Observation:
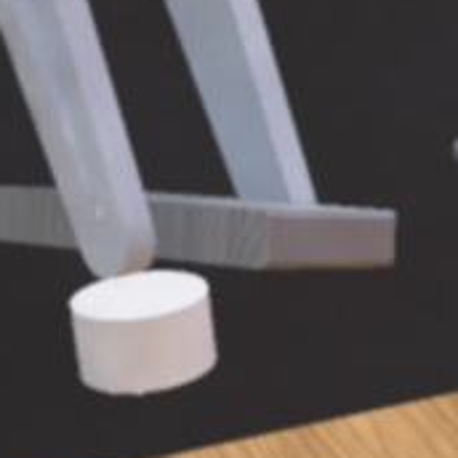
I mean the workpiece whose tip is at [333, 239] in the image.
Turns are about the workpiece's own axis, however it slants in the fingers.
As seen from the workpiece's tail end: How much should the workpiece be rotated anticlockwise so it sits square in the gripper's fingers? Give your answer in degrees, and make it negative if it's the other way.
-8.0
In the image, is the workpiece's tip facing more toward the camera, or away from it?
Toward
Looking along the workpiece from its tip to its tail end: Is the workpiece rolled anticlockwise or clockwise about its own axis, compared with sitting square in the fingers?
Clockwise
